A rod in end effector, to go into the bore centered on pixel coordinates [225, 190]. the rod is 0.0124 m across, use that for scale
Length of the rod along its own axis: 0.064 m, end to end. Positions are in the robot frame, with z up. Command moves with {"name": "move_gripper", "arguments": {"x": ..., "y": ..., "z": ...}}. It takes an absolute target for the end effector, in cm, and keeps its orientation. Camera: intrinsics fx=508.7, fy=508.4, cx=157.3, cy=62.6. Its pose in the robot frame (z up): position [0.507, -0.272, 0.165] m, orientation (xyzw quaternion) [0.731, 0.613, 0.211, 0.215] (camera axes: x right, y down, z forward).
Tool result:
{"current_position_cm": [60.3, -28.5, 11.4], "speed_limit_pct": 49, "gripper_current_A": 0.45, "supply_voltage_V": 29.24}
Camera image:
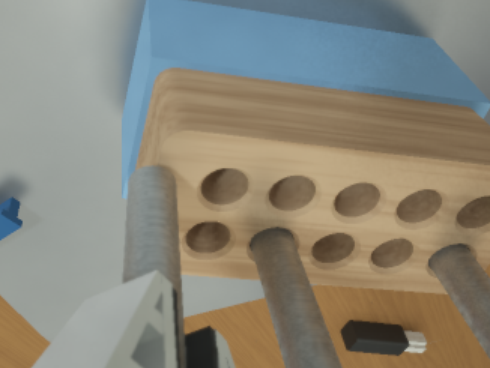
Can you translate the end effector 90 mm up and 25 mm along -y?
{"name": "move_gripper", "arguments": {"x": 60.3, "y": -31.0, "z": 20.4}}
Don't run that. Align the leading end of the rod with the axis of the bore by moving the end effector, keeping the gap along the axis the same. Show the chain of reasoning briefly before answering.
Now at [60.3, -28.5, 11.4]
Move by [0.8, 1.9, 0.0]
x: 60.3 + 0.8 = 61.1
y: -28.5 + 1.9 = -26.6
z: 11.4 + 0.0 = 11.4
Final answer: {"name": "move_gripper", "arguments": {"x": 61.1, "y": -26.6, "z": 11.4}}
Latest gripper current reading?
0.45 A
